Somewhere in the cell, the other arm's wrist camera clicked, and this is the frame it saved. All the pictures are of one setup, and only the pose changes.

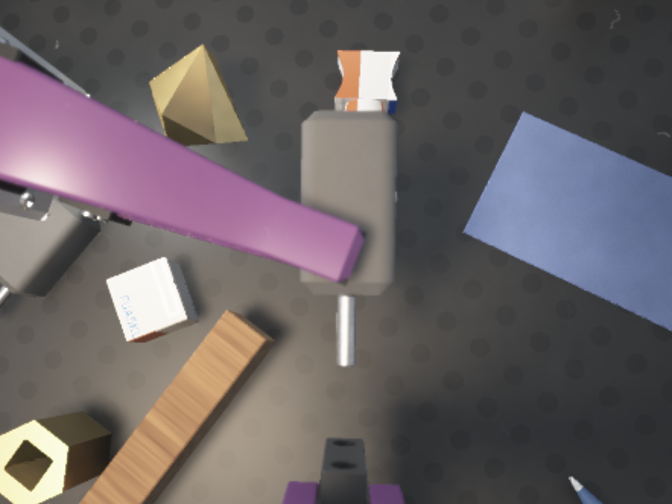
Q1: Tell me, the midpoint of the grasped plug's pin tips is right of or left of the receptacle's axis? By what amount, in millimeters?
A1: 0.0 mm
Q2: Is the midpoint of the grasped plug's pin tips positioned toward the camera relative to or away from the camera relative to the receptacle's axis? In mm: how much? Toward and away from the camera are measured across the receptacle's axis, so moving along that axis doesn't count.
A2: 0.0 mm
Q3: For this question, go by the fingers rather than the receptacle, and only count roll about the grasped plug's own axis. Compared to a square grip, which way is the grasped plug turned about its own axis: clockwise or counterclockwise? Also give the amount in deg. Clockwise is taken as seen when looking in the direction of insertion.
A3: 0 degrees
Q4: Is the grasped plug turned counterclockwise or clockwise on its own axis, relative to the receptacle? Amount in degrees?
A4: 0 degrees
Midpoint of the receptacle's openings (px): (344, 453)
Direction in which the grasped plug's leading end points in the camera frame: [-0.01, 1.00, 0.03]

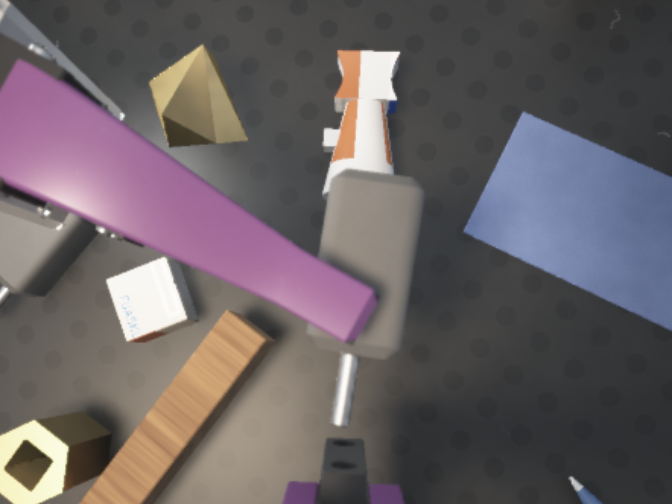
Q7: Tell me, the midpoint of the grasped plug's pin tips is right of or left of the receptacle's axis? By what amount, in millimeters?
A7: Left, 1.3 mm
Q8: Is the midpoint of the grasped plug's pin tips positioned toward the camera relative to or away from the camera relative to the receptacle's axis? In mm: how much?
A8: Toward, 3.7 mm
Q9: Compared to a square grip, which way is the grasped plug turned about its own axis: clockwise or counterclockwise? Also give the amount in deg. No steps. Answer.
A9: 0 degrees
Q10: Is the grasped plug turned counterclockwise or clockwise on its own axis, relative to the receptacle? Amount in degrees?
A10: 0 degrees
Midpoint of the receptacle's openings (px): (344, 453)
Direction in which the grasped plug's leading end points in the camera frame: [-0.16, 0.99, -0.02]

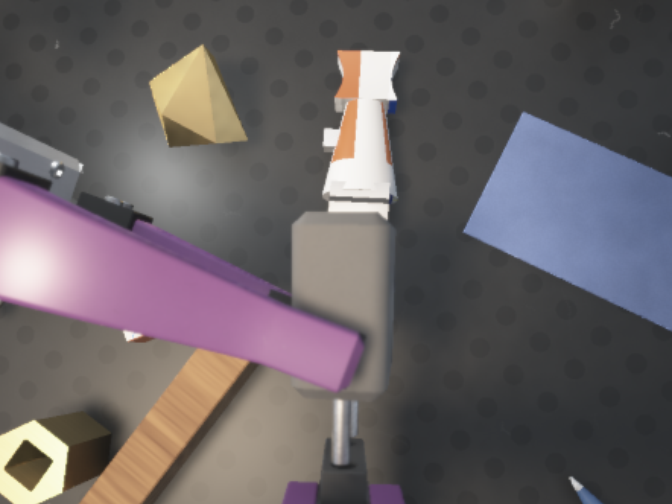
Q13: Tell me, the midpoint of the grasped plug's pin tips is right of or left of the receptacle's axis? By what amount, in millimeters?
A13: Right, 0.2 mm
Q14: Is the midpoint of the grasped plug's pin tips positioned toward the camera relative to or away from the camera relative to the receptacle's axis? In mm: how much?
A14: Toward, 2.3 mm
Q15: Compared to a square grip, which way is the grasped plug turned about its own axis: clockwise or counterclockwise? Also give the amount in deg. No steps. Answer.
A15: Clockwise, 6 degrees
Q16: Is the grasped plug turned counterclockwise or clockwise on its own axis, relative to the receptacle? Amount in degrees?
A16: Clockwise, 6 degrees
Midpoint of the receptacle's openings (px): (344, 453)
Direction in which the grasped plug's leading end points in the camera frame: [-0.01, 0.99, 0.11]

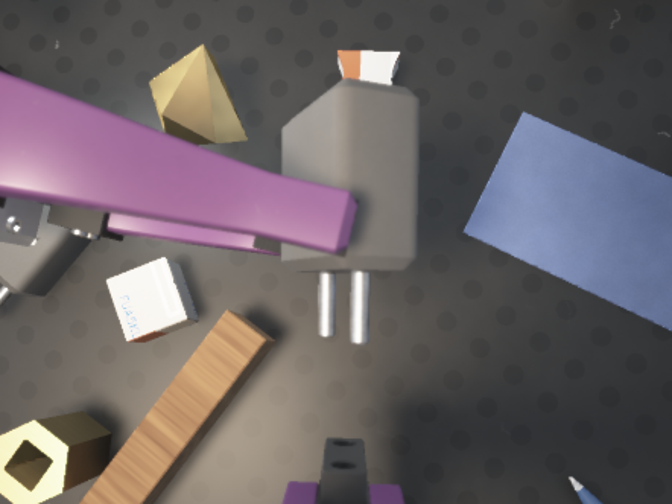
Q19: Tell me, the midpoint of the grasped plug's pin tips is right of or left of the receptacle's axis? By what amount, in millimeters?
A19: Left, 1.0 mm
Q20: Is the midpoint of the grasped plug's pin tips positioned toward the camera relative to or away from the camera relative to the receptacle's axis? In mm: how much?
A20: Toward, 2.9 mm
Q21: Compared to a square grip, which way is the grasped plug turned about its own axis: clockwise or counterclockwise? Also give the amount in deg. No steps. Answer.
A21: Counterclockwise, 26 degrees
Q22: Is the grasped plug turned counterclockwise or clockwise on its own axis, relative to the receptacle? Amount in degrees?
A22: Counterclockwise, 26 degrees
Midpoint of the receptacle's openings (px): (344, 453)
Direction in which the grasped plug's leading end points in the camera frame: [-0.01, 1.00, 0.04]

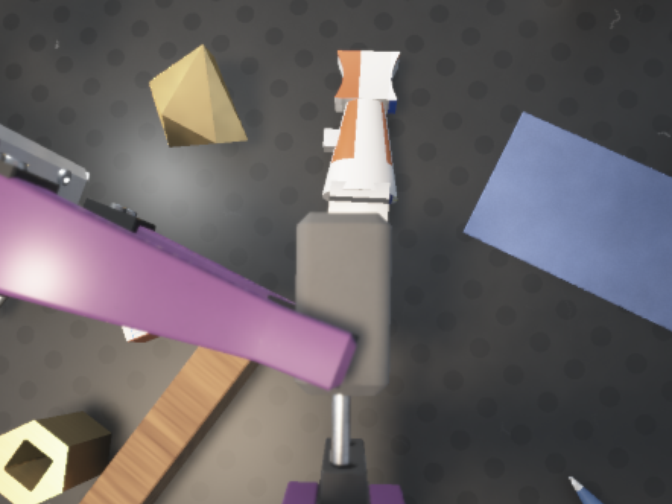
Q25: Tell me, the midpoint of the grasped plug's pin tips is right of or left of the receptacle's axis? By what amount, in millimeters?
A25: Left, 1.1 mm
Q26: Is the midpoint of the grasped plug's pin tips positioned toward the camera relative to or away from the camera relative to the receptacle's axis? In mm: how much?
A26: Toward, 2.1 mm
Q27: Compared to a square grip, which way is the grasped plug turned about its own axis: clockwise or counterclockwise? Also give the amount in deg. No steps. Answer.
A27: Counterclockwise, 1 degree
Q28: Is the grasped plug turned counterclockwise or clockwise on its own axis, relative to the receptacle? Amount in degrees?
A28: Counterclockwise, 1 degree
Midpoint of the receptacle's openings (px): (344, 453)
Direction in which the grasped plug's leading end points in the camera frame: [-0.02, 1.00, 0.00]

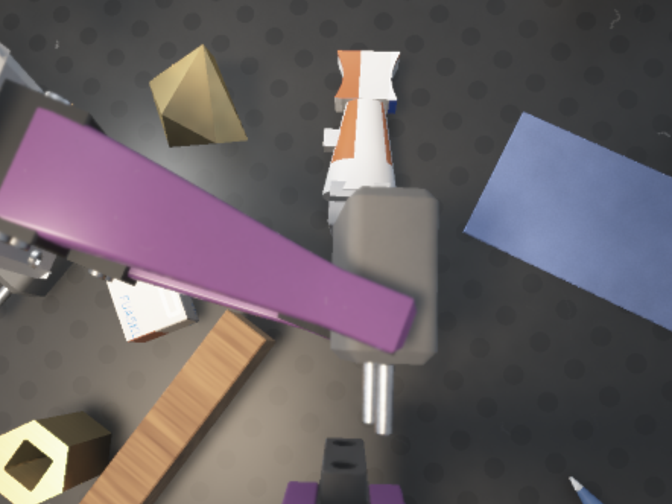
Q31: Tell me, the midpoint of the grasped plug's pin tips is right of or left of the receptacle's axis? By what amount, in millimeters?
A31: Right, 8.0 mm
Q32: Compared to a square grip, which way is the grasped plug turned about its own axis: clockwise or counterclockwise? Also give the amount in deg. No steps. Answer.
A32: 0 degrees
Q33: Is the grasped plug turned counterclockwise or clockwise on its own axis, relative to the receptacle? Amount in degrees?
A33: Counterclockwise, 8 degrees
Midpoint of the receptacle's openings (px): (344, 453)
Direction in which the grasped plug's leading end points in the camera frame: [-0.03, 1.00, -0.06]

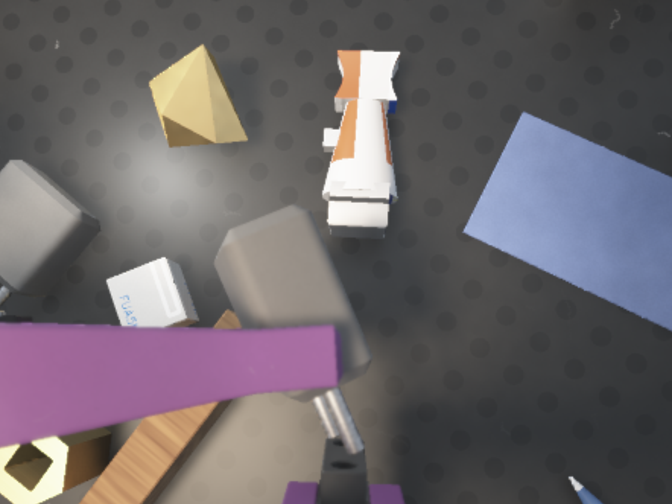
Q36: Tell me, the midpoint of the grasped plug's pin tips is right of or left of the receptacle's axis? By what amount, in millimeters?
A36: Right, 0.2 mm
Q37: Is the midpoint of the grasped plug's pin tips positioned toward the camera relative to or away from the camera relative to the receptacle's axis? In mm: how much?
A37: Toward, 2.7 mm
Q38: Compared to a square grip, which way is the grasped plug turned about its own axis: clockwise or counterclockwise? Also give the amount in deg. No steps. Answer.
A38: 0 degrees
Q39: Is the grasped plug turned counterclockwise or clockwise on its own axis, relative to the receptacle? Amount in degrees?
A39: Counterclockwise, 17 degrees
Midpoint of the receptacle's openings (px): (344, 453)
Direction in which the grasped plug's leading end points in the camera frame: [0.39, 0.92, 0.06]

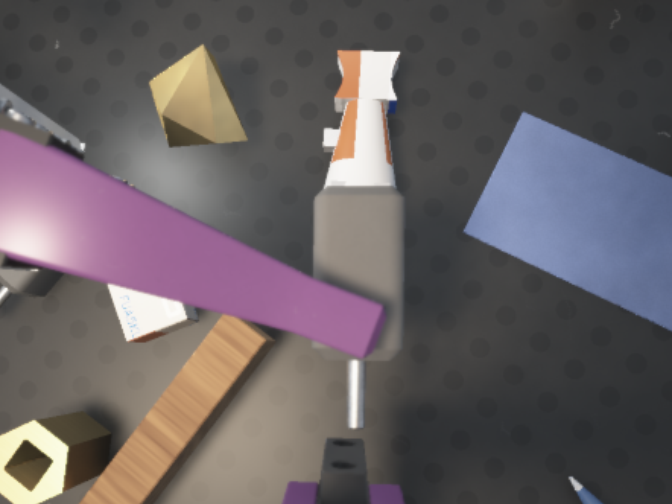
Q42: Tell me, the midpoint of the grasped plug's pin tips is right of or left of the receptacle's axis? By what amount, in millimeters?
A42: Right, 2.6 mm
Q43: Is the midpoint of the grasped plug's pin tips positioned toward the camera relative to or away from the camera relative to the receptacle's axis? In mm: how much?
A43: Away, 3.4 mm
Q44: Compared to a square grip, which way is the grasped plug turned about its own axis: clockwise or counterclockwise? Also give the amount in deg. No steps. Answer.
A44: Clockwise, 6 degrees
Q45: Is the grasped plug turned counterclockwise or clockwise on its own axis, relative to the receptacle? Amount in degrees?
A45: 0 degrees
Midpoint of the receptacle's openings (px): (344, 453)
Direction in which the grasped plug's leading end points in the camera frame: [-0.02, 1.00, -0.02]
